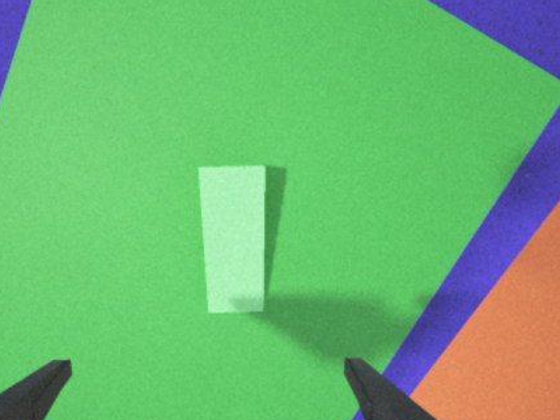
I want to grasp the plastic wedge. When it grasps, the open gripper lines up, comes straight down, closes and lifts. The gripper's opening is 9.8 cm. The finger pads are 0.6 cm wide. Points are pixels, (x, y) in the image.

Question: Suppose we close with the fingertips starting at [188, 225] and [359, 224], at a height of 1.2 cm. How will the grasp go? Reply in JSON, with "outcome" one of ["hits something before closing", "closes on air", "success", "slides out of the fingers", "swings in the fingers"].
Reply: {"outcome": "success"}
